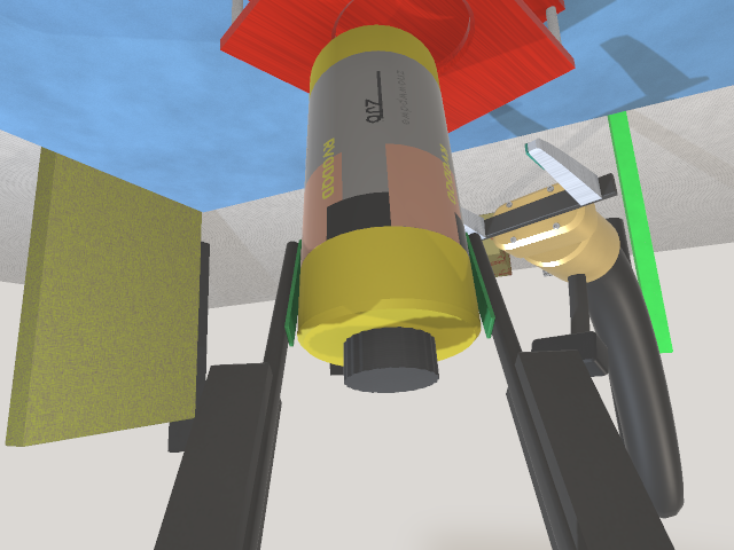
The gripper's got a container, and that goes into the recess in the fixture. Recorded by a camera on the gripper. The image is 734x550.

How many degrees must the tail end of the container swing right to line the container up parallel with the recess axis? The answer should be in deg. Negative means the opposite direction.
-1
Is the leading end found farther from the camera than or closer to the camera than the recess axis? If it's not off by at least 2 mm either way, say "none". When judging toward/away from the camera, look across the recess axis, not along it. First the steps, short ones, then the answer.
Leading end at [373, 85], recess at [402, 41]
Gap along the axis ≈ 18.1 mm
Pushed straight in, it lands at [371, 51]
Its miss has a component of 6.1 px farther from the camera
Scale that way ≈ 1.56 px/mm
Offset = 6.1 / 1.56 = 3.9 mm
=> farther
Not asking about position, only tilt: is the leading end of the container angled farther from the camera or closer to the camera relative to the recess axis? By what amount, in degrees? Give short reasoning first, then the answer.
If it were straight, the container would be seen about 54° from end-on
It's seen about 37° from end-on
Its tail end leans 54 - 37 = 17° closer to the camera, so its leading end points farther from the camera
=> 17° farther
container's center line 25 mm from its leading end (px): [375, 123]
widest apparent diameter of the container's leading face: 118 px
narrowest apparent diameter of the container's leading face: 103 px
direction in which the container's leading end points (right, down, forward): [-0.03, -0.87, 0.49]
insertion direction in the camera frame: [-0.05, -0.98, 0.21]
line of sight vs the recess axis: 50°
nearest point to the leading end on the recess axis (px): [404, 76]
